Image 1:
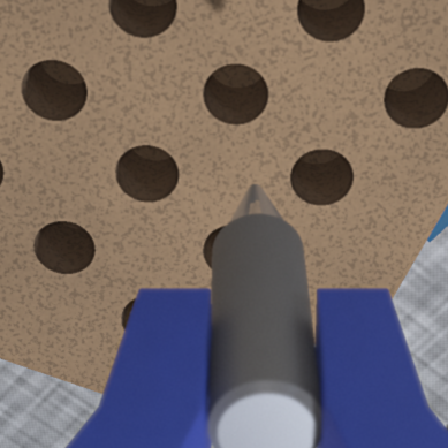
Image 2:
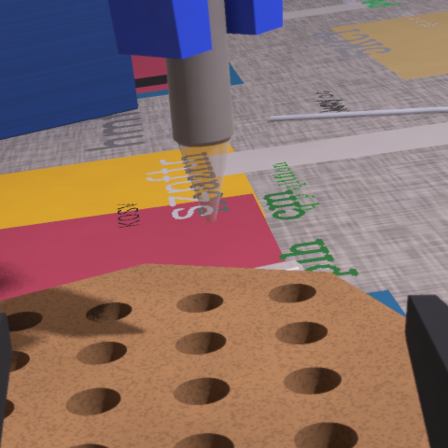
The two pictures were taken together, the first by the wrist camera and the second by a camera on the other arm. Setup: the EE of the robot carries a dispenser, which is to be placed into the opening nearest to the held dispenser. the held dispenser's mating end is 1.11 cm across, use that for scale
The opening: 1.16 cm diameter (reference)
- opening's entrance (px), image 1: [235, 94]
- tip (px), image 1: [255, 190]
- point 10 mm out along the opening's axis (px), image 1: [234, 117]
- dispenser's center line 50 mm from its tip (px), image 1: [264, 397]
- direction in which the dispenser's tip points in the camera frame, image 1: [-0.03, -0.46, 0.89]
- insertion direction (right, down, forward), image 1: [0.00, -0.45, 0.89]
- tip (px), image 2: [210, 220]
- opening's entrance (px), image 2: [200, 342]
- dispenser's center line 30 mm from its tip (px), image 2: [198, 81]
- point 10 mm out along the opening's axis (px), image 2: [195, 302]
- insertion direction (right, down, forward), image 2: [0.14, 0.93, 0.34]
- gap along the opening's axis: 28.7 mm
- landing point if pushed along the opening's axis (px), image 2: [224, 341]
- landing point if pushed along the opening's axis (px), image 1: [255, 116]
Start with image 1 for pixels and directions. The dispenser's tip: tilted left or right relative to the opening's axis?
left
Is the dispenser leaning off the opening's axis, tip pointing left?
yes
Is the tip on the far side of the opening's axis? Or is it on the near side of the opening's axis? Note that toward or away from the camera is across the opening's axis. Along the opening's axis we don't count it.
far side
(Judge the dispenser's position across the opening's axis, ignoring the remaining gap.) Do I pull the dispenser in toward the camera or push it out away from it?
Pull it in toward the camera, 4.0 mm.
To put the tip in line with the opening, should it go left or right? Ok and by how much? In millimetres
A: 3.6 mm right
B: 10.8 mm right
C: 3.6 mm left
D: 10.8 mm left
C
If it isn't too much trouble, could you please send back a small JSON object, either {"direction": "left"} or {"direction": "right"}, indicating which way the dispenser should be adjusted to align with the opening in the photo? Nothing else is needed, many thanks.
{"direction": "left"}
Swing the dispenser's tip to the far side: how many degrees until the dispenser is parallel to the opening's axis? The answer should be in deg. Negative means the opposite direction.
+1
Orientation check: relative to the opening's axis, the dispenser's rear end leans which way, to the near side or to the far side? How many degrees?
far side, 1 degree
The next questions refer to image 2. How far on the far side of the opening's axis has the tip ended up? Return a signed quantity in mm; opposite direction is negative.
-0.5
